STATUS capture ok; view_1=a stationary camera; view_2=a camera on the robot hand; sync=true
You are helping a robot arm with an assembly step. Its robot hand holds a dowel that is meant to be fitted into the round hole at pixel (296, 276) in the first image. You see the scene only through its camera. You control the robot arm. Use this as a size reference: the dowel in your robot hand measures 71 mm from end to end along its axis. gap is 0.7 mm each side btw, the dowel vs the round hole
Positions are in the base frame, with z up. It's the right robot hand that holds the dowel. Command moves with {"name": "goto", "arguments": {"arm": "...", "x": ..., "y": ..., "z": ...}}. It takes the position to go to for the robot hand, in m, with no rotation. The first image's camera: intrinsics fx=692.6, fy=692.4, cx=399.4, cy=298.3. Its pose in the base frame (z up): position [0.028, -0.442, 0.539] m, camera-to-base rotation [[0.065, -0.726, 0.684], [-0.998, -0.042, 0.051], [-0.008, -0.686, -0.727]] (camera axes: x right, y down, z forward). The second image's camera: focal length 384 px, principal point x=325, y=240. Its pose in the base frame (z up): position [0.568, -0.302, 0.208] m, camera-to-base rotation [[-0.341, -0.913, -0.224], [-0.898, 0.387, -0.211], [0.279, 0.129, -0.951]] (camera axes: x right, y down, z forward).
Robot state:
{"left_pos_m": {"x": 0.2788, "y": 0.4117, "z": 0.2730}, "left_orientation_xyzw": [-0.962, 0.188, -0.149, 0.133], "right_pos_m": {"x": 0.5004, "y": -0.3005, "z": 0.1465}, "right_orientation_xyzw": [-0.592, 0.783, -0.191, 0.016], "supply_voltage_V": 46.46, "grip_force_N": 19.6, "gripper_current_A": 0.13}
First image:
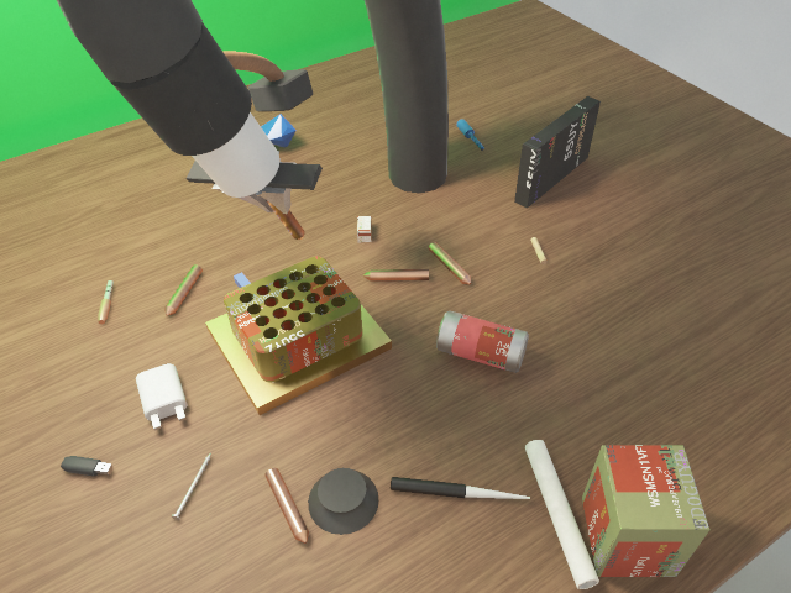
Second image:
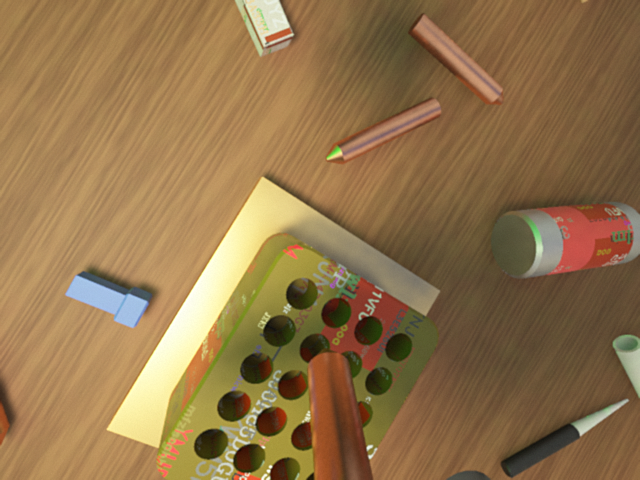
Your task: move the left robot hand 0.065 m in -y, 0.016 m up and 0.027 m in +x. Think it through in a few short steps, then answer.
Now at {"x": 0.2788, "y": 0.4117, "z": 0.2730}
Move by {"x": 0.0270, "y": -0.0650, "z": 0.0160}
x: 0.2788 + 0.0270 = 0.3058
y: 0.4117 - 0.0650 = 0.3467
z: 0.2730 + 0.0160 = 0.2890
Final answer: {"name": "goto", "arguments": {"arm": "left", "x": 0.3058, "y": 0.3467, "z": 0.2890}}
